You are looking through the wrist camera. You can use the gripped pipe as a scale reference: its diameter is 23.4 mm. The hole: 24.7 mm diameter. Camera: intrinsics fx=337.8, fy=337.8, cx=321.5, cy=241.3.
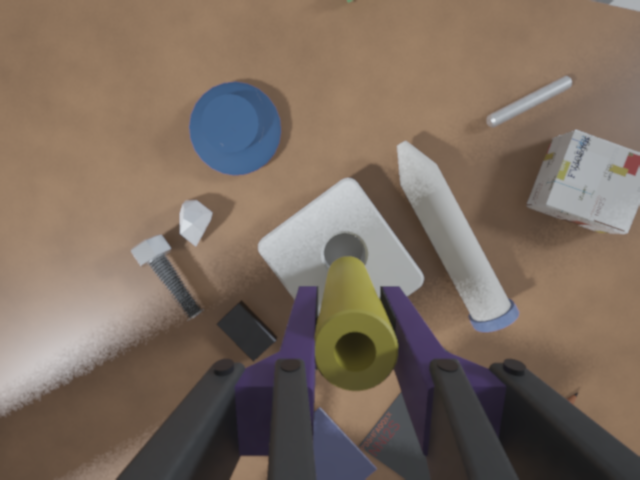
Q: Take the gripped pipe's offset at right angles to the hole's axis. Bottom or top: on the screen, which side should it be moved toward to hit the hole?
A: top
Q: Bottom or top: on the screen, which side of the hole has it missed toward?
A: bottom
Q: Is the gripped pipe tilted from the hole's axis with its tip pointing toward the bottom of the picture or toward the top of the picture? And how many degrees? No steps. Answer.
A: up, 2°
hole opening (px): (344, 254)
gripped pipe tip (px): (347, 276)
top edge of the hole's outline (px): (344, 233)
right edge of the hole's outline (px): (365, 254)
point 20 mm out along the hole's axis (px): (347, 258)
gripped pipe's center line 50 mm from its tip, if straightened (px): (356, 296)
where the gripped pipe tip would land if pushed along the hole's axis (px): (347, 275)
